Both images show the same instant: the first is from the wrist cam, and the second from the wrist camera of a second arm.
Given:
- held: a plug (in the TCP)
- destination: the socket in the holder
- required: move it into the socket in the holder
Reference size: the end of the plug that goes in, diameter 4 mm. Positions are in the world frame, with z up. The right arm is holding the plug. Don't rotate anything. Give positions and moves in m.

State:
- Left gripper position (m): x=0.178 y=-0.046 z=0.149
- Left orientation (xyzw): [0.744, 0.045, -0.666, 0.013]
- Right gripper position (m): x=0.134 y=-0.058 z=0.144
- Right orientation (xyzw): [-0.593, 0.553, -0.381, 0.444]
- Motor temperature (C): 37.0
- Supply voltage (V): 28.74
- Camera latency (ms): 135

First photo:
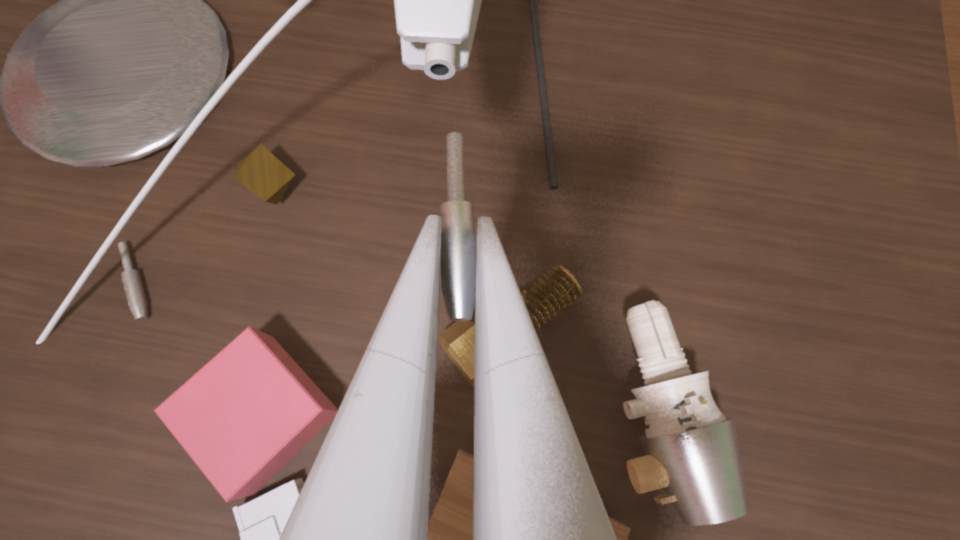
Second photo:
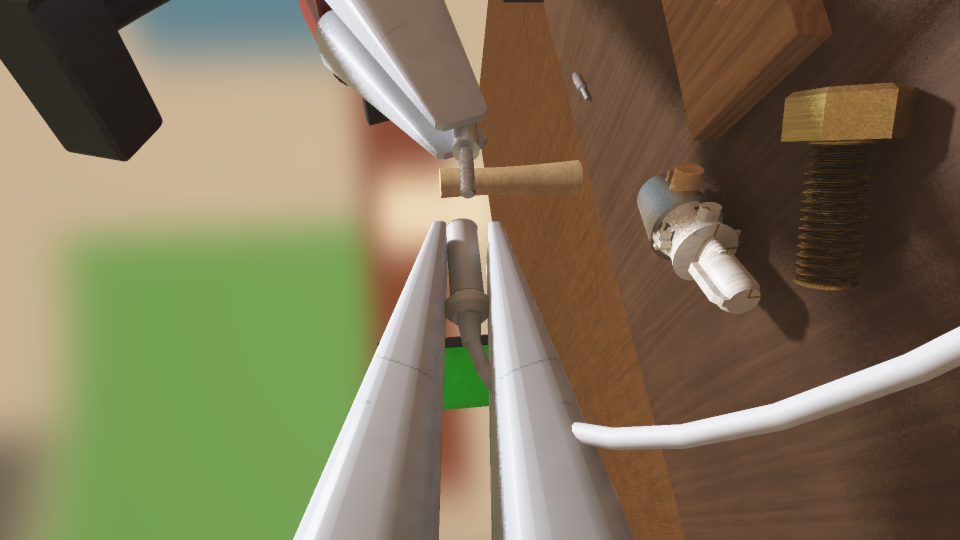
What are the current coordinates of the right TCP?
x=0.134 y=-0.058 z=0.144
